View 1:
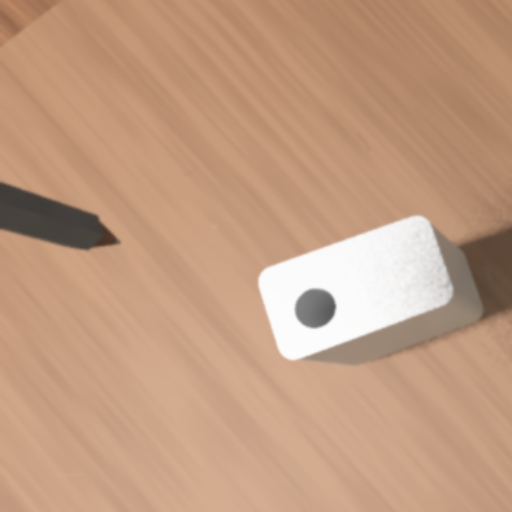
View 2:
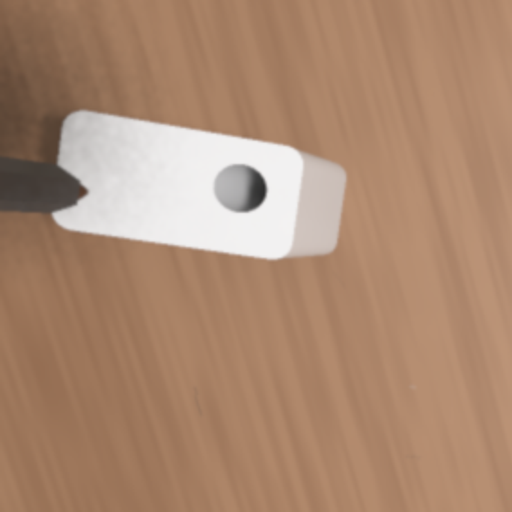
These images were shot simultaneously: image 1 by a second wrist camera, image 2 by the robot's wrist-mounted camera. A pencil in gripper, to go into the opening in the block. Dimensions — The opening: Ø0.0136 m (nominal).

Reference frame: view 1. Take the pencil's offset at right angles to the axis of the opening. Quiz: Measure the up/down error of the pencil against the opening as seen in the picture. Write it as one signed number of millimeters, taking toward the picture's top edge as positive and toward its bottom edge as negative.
+1.8 mm
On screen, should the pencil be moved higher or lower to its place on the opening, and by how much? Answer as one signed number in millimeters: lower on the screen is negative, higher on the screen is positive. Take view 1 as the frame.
-1.8 mm
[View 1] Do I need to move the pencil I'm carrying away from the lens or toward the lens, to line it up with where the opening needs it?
I need to move it toward the lens.
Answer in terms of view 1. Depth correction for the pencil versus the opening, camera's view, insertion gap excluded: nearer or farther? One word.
nearer
